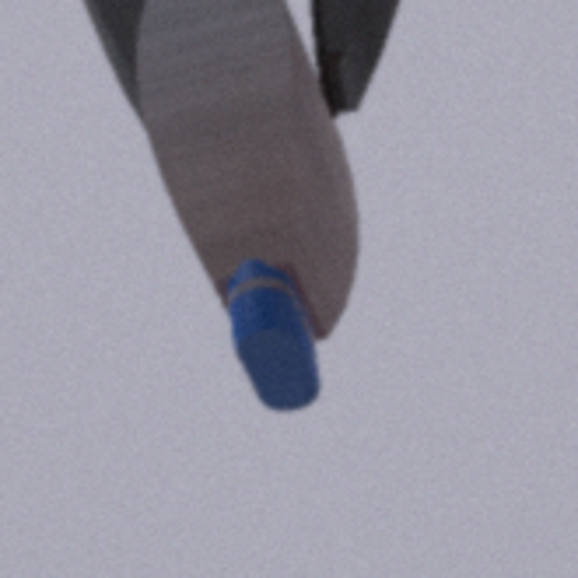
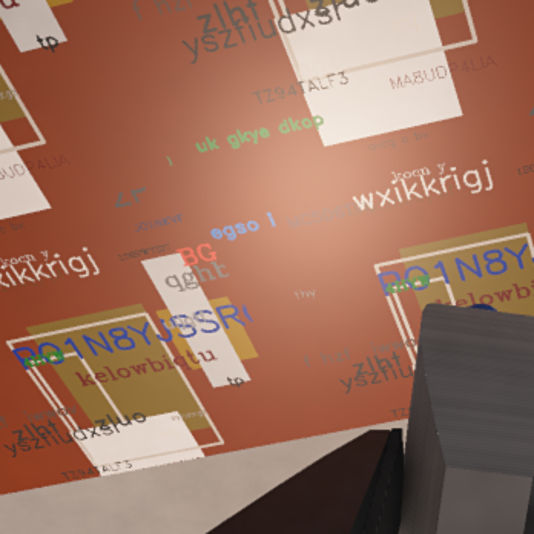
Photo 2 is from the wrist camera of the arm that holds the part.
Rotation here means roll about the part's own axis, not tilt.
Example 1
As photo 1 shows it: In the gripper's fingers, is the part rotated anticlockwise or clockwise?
anticlockwise

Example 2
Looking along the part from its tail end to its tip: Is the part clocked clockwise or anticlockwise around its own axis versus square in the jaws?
clockwise

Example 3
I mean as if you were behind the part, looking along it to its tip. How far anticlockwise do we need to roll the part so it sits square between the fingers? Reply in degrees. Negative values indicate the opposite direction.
+7.3
